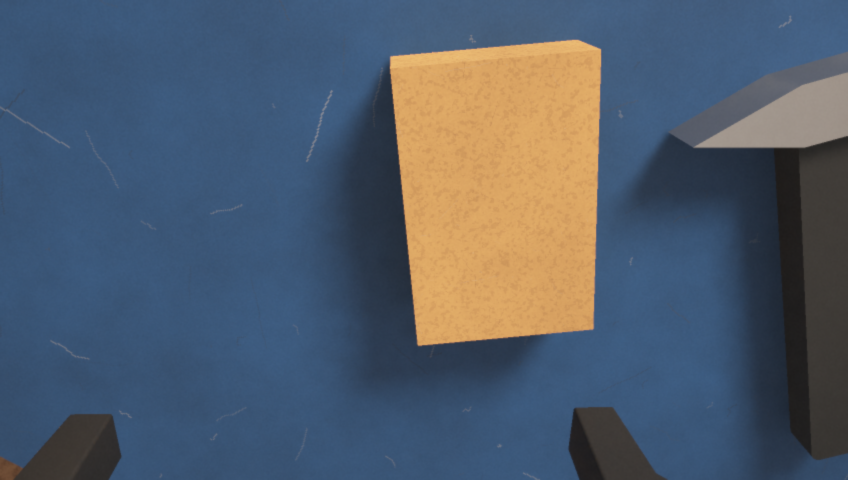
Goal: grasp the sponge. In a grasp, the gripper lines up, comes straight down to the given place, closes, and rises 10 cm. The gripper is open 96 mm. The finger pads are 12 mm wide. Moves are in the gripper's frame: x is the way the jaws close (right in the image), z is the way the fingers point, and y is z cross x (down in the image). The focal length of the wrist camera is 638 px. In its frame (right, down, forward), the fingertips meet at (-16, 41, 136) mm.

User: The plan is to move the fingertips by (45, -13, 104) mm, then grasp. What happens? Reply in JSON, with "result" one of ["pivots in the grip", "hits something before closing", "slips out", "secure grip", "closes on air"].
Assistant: {"result": "secure grip"}

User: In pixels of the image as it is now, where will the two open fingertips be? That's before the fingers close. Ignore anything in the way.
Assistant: (357, 205) and (624, 205)
